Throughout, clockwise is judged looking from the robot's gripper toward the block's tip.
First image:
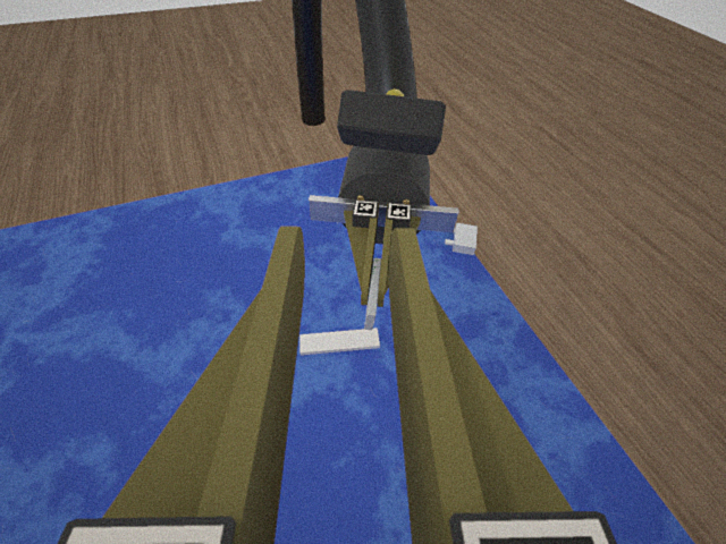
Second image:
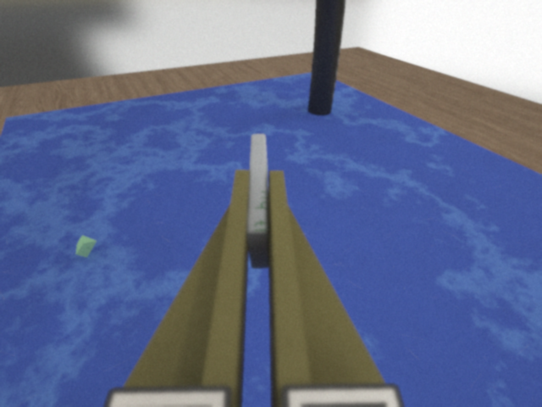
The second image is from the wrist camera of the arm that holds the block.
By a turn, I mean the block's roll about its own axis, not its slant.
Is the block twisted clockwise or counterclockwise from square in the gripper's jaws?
Counterclockwise
